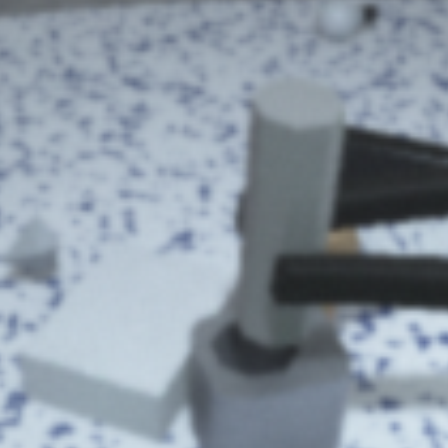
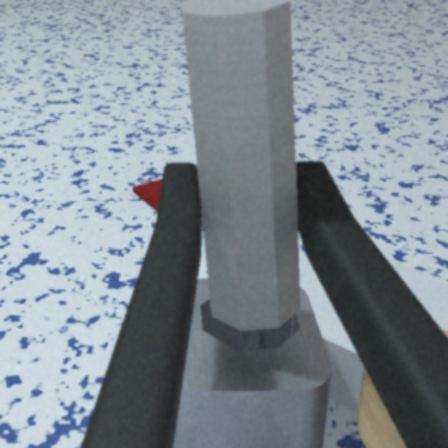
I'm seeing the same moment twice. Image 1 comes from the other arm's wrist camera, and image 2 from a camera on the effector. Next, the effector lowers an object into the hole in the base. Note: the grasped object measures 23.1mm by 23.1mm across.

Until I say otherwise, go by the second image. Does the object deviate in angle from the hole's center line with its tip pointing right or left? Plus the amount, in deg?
5.5° right

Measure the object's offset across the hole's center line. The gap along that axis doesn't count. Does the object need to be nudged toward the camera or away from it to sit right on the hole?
Away from it

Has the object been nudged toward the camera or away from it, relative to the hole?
Toward it

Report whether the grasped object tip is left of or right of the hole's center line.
Right

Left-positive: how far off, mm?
-1.1 mm

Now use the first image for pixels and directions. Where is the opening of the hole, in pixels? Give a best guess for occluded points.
[255, 346]

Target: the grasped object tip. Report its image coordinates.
[274, 318]

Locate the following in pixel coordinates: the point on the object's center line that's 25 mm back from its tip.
[281, 258]

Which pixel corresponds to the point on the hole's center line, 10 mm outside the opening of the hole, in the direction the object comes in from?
[256, 322]

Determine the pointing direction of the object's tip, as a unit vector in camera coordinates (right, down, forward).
[-0.02, 0.60, 0.80]

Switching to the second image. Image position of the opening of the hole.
[248, 316]

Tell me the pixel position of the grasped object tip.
[253, 300]

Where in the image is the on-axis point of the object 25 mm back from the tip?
[248, 218]

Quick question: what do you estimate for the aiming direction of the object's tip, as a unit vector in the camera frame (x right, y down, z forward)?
[0.11, 0.92, 0.38]

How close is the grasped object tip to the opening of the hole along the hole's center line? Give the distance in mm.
9.9 mm

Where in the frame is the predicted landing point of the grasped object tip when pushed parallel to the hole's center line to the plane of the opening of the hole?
[252, 331]

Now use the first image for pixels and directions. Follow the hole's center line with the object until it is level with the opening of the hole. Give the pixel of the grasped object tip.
[273, 342]

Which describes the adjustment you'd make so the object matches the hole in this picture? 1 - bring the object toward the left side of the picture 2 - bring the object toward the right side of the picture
1

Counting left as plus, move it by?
5.6 mm

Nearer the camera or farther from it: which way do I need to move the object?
Nearer the camera.

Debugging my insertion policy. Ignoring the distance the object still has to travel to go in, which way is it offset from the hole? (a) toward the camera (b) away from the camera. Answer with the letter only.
b

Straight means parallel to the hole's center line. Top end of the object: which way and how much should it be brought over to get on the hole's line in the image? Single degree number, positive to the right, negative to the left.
-1.7°

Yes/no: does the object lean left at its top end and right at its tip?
no
